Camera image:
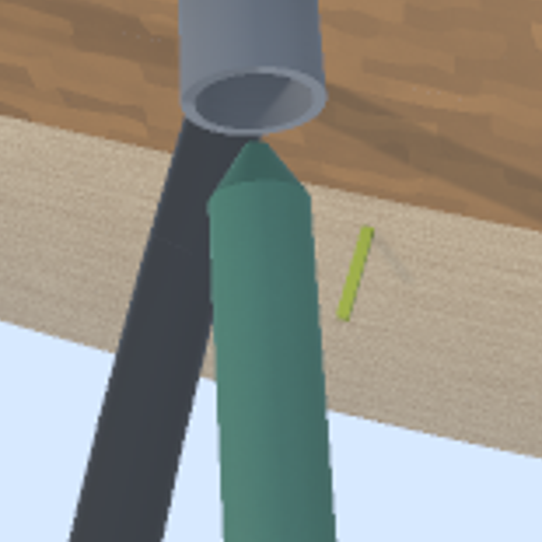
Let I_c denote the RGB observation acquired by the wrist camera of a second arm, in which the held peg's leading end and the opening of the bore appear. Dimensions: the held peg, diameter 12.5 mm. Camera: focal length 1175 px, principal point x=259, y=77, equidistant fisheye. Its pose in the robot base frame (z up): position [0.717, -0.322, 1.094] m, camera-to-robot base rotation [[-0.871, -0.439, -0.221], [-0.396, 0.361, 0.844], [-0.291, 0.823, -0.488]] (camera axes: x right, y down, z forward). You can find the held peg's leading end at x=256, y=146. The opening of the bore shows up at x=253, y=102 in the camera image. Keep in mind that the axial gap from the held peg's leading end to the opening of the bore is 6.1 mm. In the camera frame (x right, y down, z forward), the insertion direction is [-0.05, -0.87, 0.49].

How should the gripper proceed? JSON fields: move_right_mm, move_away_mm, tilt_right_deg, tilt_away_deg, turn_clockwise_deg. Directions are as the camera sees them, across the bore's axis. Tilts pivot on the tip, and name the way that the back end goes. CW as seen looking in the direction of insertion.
{"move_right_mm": 0.0, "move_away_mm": 0.0, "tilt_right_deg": 0, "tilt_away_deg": 0, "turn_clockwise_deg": 0}

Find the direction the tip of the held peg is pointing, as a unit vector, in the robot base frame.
[0.32, 0.12, -0.94]

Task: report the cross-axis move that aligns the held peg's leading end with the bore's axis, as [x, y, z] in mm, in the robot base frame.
[0.0, 0.0, 0.0]

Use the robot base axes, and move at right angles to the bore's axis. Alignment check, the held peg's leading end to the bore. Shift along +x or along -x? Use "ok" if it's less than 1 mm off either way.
ok

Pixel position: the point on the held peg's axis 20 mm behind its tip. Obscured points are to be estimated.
x=265, y=299

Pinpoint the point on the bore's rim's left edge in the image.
x=194, y=106

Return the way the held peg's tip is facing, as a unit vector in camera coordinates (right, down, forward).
[-0.05, -0.87, 0.49]

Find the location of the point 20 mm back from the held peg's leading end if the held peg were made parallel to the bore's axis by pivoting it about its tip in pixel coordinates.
x=265, y=299

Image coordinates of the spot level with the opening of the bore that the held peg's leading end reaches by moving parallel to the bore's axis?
x=253, y=102
